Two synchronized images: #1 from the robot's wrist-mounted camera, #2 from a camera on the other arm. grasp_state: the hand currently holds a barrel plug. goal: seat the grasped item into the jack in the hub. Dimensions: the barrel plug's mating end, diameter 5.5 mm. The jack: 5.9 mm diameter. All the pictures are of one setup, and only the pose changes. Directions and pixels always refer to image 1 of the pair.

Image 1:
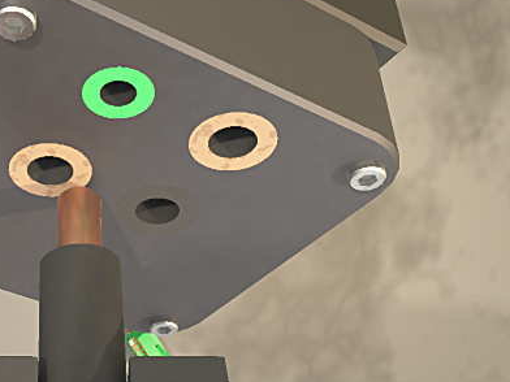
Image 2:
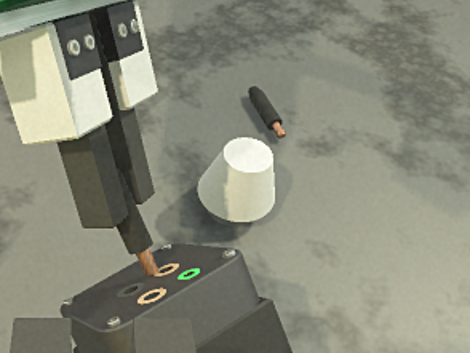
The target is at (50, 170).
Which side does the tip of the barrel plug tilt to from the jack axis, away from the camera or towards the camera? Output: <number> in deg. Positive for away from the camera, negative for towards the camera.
0
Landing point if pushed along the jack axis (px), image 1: (79, 189)
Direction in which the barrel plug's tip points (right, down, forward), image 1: [0.00, -0.81, 0.58]

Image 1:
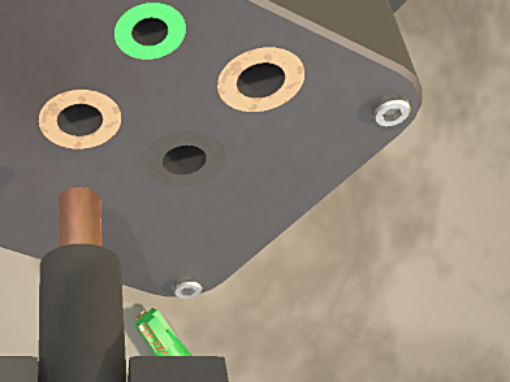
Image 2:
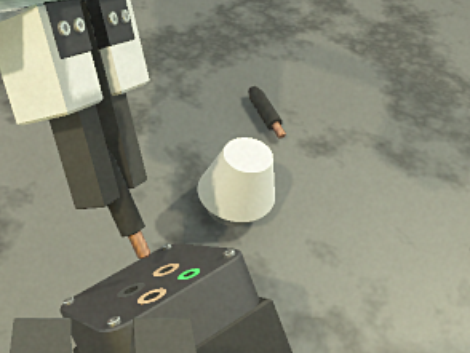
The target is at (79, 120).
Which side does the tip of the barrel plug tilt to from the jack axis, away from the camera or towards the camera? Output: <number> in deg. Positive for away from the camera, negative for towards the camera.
-2
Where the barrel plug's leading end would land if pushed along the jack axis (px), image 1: (77, 157)
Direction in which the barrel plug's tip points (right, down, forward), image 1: [0.00, -0.81, 0.58]

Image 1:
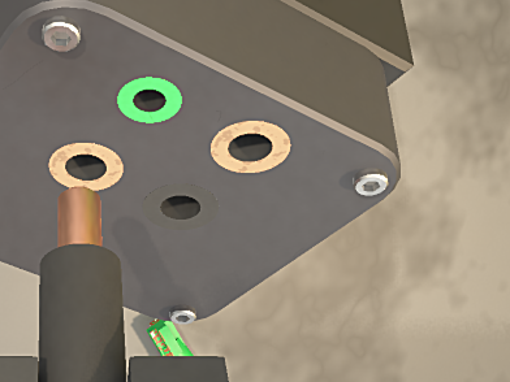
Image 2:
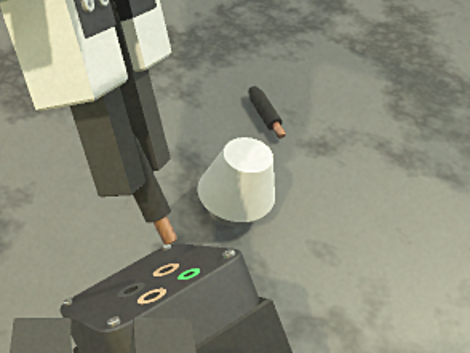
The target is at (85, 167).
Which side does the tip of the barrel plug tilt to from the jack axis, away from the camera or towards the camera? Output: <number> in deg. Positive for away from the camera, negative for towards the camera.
0
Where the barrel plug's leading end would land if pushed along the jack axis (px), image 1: (84, 135)
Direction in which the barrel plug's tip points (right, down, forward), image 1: [0.00, -0.81, 0.58]

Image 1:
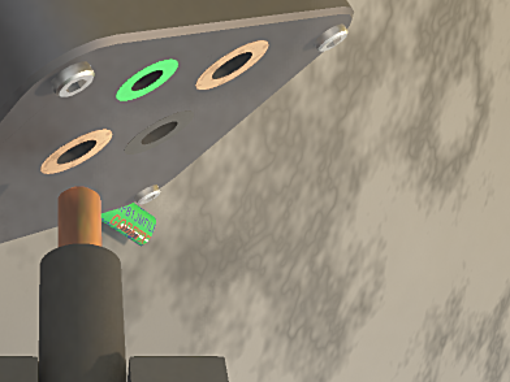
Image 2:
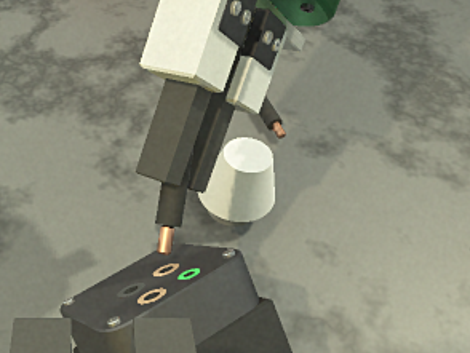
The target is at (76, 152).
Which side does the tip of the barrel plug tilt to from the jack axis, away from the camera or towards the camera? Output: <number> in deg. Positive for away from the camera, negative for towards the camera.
27
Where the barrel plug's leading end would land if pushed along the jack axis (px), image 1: (59, 159)
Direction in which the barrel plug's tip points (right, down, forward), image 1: [0.00, -0.81, 0.58]
